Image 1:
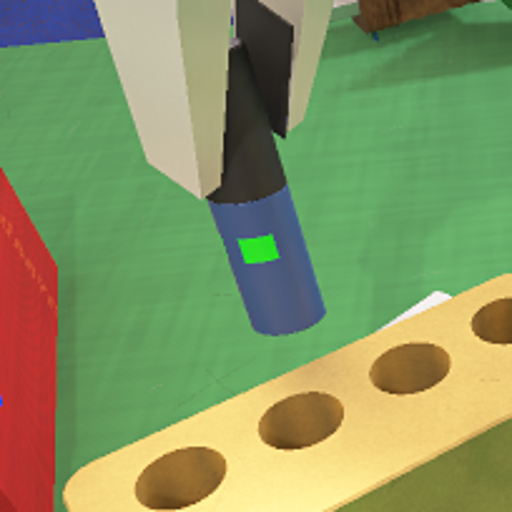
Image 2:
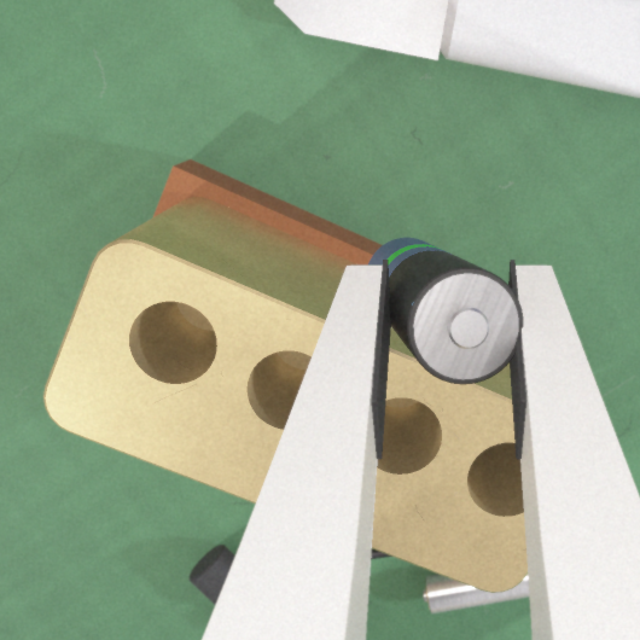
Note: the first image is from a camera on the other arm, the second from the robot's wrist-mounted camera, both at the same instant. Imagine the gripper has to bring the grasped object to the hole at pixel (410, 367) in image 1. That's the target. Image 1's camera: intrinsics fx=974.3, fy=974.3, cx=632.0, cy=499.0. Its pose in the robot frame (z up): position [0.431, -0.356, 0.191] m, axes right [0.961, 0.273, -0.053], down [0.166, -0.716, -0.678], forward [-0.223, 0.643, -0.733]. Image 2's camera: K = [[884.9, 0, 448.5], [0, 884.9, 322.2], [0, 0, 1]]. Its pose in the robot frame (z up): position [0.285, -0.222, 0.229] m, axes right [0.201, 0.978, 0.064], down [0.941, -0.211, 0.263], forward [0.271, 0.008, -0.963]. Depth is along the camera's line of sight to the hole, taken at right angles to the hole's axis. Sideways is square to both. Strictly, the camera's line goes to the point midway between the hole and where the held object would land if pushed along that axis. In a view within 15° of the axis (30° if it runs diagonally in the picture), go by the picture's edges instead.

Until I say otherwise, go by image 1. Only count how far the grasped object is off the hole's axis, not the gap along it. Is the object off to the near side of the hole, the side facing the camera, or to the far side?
far
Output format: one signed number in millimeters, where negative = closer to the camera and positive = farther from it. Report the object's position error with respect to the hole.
23.8
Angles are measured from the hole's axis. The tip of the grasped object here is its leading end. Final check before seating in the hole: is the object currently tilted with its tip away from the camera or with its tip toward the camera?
It is tilted with its tip 9° toward the camera.
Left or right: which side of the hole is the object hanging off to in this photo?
left
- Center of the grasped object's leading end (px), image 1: (289, 319)
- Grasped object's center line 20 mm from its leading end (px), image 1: (257, 221)
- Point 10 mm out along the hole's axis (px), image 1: (398, 324)
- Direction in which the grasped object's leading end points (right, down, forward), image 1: [0.08, 0.78, 0.62]
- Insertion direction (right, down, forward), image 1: [0.05, 0.68, 0.73]
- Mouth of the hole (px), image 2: (401, 436)
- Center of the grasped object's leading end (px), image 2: (406, 278)
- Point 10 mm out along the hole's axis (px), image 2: (401, 458)
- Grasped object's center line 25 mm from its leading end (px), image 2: (431, 298)
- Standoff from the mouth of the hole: 1.2 mm
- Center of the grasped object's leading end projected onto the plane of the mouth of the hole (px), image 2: (406, 276)
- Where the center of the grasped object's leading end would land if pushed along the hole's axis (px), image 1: (291, 324)
